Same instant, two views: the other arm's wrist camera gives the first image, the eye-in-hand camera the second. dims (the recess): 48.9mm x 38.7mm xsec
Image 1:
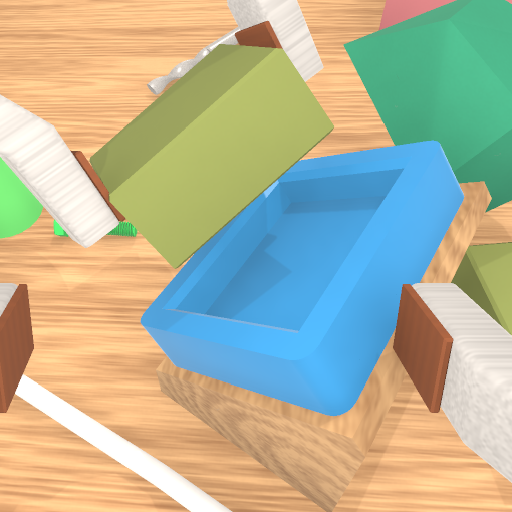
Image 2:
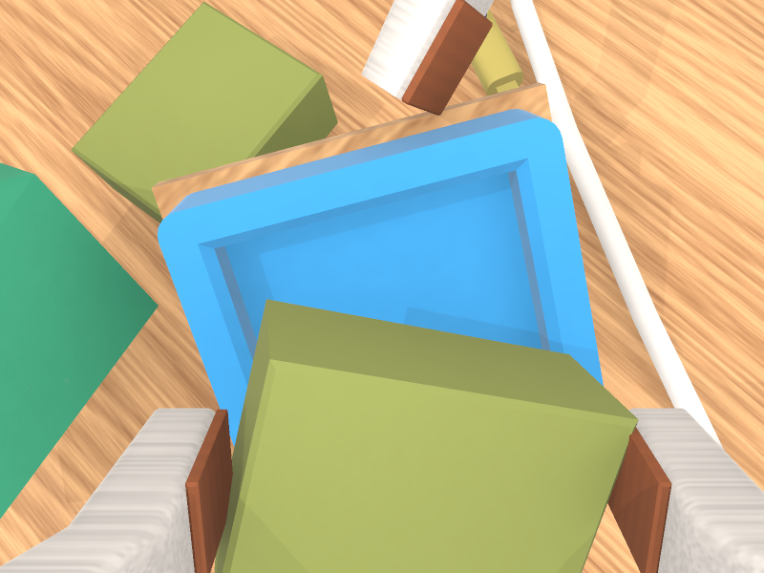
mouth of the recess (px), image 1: (283, 234)
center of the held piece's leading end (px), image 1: (228, 178)
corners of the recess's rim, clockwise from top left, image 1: (275, 177), (401, 161), (295, 324), (170, 304)
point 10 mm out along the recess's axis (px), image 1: (262, 201)
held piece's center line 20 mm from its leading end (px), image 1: (177, 117)
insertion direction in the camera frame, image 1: [0.54, 0.77, 0.34]
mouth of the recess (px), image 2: (394, 324)
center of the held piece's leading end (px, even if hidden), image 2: (393, 435)
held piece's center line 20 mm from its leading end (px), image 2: (423, 515)
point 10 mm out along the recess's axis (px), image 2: (399, 349)
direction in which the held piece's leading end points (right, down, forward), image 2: [-0.17, -0.30, 0.94]
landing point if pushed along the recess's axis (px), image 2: (387, 390)
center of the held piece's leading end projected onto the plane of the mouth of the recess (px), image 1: (257, 224)

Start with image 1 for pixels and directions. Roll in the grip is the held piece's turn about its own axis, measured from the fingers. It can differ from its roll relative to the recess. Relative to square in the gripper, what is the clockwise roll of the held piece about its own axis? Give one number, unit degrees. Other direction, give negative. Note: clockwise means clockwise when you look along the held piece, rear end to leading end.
14.2

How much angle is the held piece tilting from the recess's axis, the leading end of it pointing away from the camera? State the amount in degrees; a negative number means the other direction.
4.0

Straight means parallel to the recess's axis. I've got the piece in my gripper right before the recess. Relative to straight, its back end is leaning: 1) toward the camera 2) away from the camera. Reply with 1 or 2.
1

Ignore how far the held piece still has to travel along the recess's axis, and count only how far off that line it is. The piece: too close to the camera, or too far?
Too far

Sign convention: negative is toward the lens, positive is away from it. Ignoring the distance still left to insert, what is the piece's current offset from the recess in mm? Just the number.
11.3

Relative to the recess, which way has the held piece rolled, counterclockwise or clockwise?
clockwise

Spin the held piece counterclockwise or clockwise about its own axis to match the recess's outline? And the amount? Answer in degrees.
counterclockwise, 28.5 degrees

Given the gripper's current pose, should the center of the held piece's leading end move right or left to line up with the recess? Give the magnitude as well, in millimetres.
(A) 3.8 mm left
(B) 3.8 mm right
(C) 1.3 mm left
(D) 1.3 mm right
B

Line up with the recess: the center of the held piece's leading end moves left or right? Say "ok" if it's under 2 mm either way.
right

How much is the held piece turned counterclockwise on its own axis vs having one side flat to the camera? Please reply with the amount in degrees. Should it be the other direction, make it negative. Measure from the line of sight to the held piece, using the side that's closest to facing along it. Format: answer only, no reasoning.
6.2

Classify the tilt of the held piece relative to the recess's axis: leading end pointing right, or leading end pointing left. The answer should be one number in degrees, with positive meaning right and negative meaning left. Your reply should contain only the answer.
5.4

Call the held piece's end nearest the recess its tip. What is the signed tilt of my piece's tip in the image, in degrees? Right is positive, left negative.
5.4°

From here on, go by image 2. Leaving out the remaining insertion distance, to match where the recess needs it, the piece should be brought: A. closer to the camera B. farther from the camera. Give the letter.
A

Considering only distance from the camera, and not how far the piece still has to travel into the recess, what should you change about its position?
Move it closer to the camera
